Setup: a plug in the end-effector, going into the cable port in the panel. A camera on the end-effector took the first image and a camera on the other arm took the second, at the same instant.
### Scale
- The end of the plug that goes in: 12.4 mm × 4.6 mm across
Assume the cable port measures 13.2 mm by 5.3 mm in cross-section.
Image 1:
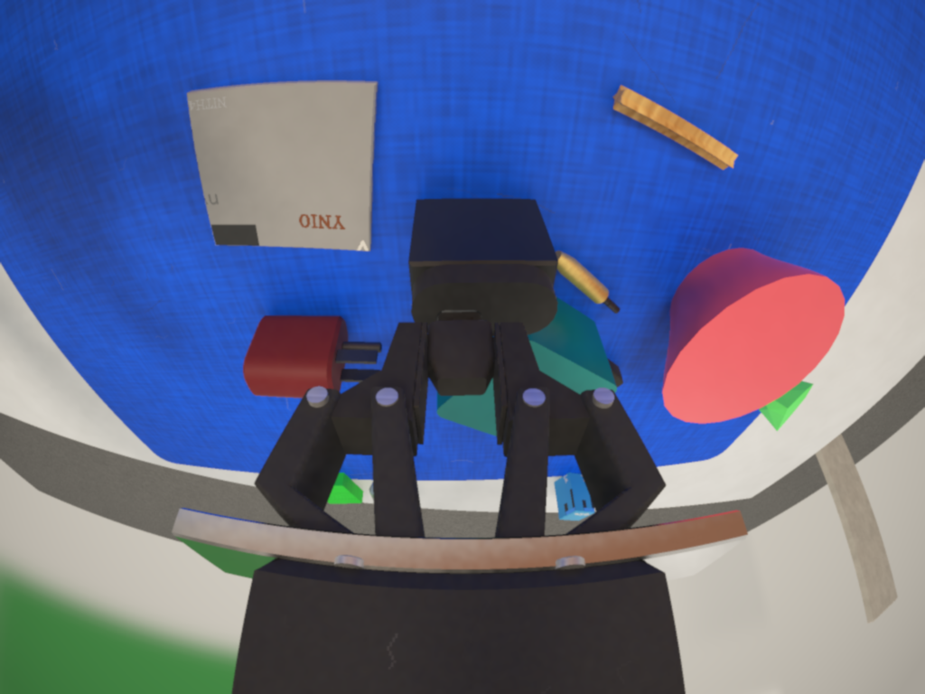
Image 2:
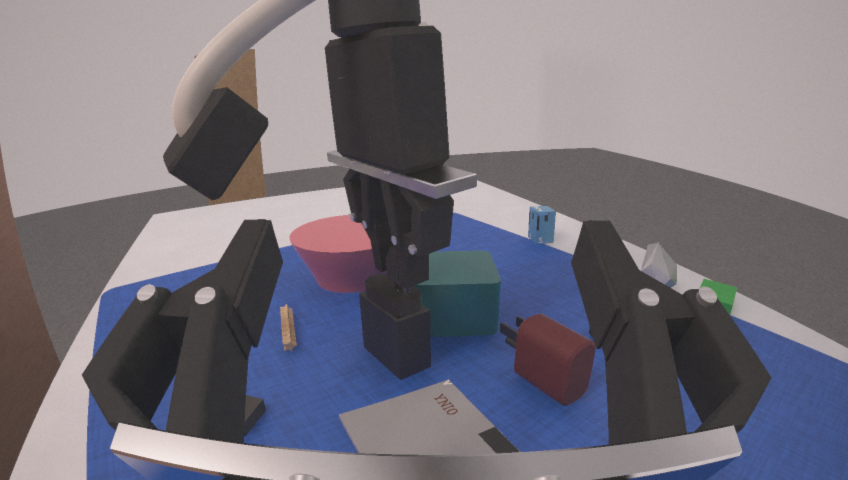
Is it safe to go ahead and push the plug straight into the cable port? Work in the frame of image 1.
Yes. It's lined up and straight, so slide it straight in.
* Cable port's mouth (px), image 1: (459, 317)
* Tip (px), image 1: (459, 317)
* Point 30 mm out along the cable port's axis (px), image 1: (462, 405)
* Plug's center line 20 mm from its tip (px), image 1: (461, 372)
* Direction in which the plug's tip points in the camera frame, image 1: [-0.02, -0.74, 0.67]
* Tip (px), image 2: (402, 290)
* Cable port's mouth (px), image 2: (402, 290)
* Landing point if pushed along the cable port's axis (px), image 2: (402, 290)
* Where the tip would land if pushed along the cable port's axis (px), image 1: (459, 316)
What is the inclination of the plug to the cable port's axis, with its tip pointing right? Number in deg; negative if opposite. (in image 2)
0
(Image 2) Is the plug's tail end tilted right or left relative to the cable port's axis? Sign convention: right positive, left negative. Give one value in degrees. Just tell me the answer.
0
